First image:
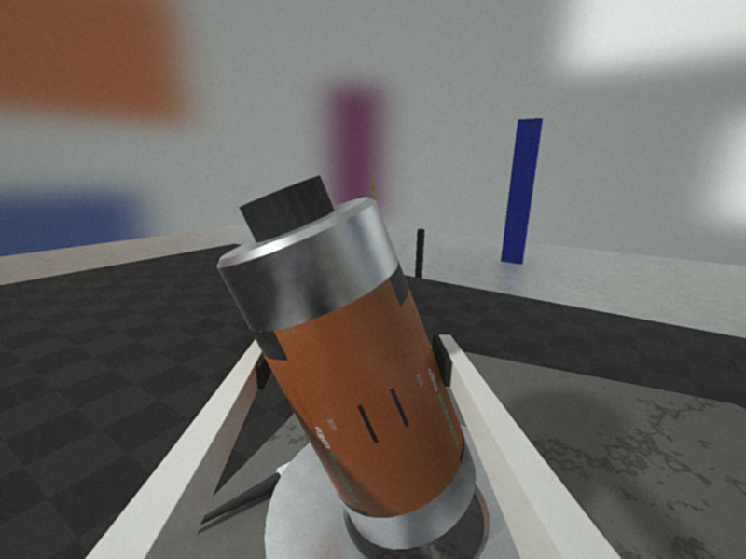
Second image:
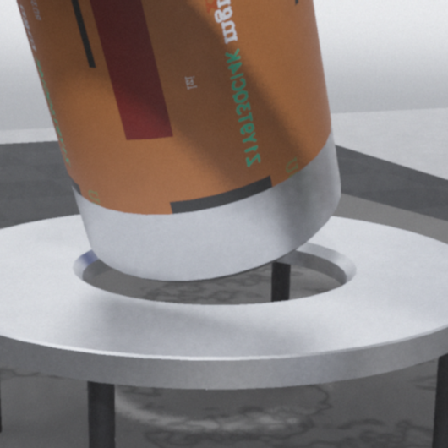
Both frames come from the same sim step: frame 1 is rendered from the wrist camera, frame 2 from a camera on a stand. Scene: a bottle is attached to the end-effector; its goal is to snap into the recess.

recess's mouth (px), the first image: (414, 503)
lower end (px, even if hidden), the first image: (411, 483)
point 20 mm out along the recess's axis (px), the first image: (417, 466)
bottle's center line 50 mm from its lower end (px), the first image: (368, 387)
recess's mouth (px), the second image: (214, 264)
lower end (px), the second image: (214, 213)
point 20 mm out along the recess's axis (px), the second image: (215, 174)
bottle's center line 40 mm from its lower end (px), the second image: (175, 41)
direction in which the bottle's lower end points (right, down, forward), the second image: [0.19, 0.79, 0.58]
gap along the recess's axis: 1.2 cm
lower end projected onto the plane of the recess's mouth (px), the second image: (213, 267)
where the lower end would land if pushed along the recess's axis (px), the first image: (410, 505)
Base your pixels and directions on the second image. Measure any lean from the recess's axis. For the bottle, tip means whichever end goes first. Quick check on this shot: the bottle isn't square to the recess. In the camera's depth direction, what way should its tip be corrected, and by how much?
Toward the camera, 19°
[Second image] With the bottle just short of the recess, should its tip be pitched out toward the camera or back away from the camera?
Out toward the camera
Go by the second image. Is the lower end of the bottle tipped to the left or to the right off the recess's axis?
right
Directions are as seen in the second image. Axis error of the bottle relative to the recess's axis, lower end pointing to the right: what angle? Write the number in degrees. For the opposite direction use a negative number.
11
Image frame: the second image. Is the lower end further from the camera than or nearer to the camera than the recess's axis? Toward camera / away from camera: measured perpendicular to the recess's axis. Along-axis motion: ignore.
nearer
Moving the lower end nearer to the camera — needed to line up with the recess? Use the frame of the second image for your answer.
no
